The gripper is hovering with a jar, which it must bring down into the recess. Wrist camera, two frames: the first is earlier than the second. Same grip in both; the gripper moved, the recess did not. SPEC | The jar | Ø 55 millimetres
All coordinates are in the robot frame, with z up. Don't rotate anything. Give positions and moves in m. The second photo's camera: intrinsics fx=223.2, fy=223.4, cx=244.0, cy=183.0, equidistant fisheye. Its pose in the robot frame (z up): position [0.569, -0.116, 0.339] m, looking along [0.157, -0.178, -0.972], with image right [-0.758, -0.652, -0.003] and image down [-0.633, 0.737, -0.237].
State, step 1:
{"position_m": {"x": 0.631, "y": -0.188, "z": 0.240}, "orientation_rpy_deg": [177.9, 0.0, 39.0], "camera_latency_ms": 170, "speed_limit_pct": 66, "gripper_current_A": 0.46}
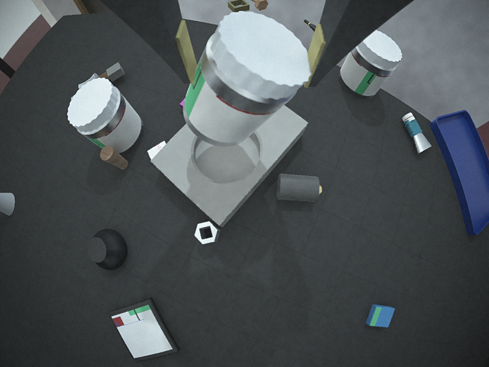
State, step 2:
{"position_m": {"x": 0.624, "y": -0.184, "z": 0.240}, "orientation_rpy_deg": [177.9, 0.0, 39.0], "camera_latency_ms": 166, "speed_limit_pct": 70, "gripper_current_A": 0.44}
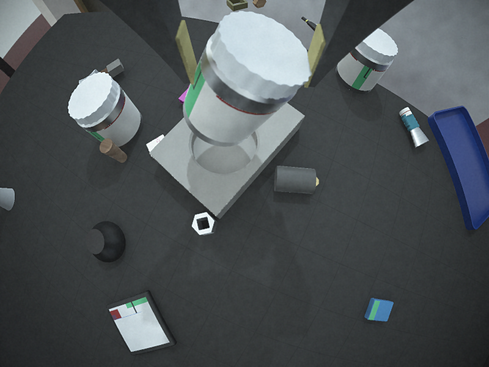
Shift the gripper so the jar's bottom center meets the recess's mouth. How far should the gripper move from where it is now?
{"x": -0.003, "y": 0.004, "z": -0.038}
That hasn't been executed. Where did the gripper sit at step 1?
{"x": 0.631, "y": -0.188, "z": 0.240}
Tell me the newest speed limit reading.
70%
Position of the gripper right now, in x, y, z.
{"x": 0.624, "y": -0.184, "z": 0.240}
